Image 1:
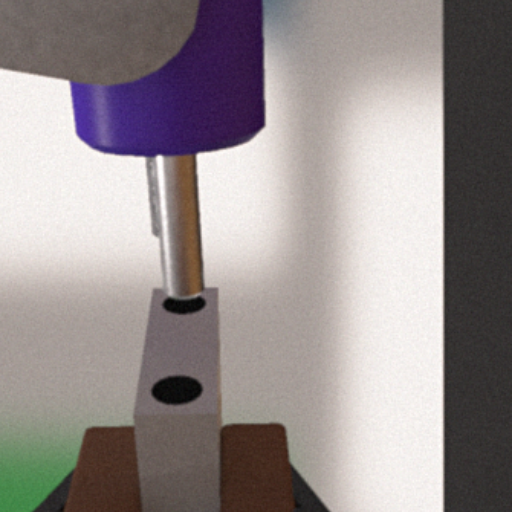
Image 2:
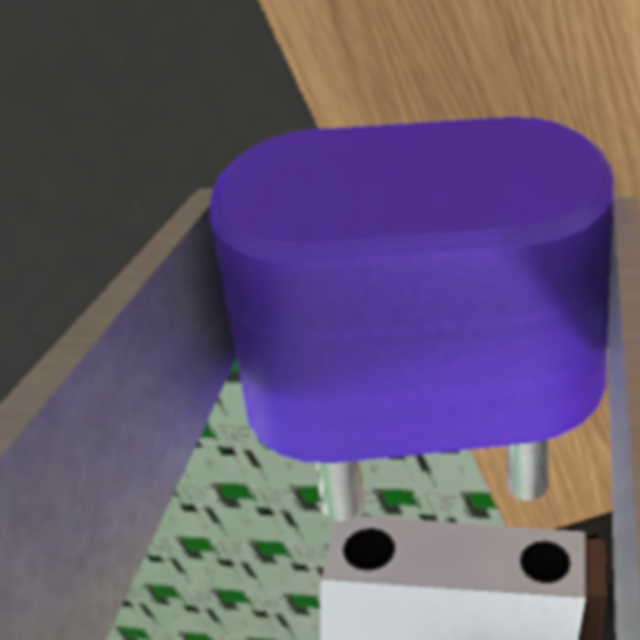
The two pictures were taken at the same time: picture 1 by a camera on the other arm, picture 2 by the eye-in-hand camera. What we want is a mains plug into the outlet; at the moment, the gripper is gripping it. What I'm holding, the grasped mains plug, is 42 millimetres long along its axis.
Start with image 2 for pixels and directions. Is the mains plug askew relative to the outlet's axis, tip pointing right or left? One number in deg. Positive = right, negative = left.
5.5

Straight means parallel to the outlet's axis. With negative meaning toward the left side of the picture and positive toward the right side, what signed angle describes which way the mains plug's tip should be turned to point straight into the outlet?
-5.5°

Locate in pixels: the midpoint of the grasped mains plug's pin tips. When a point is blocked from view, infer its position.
[437, 496]

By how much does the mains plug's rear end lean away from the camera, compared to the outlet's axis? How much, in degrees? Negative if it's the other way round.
-1.3

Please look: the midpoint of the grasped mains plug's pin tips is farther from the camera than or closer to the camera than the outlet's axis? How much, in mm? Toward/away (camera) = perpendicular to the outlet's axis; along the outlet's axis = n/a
0 mm

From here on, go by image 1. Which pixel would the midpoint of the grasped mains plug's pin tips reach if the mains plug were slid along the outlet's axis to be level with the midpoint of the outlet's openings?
[180, 331]

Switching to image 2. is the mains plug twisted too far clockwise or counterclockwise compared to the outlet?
counterclockwise

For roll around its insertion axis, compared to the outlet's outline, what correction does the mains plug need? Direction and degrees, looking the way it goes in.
Clockwise 8.4°

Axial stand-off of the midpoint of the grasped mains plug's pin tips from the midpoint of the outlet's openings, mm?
9 mm

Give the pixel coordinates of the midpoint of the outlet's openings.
[457, 555]

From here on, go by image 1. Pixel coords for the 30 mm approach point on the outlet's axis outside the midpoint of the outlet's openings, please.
[165, 85]

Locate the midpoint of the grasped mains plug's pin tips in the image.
[176, 261]

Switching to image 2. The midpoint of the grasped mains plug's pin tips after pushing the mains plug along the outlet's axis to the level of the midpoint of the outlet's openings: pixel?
[432, 555]

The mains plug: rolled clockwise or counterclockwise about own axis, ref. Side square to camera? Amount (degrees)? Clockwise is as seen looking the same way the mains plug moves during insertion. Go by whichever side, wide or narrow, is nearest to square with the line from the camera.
0.5 degrees clockwise

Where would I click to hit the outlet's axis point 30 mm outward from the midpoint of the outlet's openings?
[477, 350]

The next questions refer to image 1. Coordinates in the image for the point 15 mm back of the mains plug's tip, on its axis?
[166, 129]

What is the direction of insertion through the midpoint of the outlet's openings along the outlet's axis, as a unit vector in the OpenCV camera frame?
[0.01, 0.86, 0.51]

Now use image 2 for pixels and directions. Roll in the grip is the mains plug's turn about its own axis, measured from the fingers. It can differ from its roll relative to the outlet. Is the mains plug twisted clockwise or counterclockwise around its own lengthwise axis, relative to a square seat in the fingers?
Counterclockwise

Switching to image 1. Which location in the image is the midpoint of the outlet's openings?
[180, 343]

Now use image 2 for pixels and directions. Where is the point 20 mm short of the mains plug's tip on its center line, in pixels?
[427, 357]

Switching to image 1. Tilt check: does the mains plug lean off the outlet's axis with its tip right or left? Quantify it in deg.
1.0 degrees right

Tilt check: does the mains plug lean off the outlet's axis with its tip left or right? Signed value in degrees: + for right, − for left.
1.0
